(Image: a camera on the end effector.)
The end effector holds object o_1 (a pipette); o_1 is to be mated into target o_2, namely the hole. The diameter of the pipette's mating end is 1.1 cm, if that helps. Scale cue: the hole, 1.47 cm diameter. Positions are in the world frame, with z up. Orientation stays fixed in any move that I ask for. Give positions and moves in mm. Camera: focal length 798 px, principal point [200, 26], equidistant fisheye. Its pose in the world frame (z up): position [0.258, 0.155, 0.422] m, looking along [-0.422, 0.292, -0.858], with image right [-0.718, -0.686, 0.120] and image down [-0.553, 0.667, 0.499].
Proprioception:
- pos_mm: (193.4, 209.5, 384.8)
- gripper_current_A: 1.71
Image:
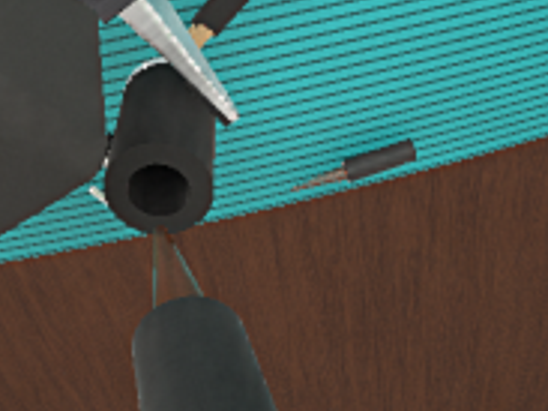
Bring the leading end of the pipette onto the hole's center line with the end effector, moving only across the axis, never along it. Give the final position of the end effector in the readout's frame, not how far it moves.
(188.5, 218.3, 385.8)
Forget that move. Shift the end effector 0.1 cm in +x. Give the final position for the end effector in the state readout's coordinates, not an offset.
(194.4, 209.5, 384.8)
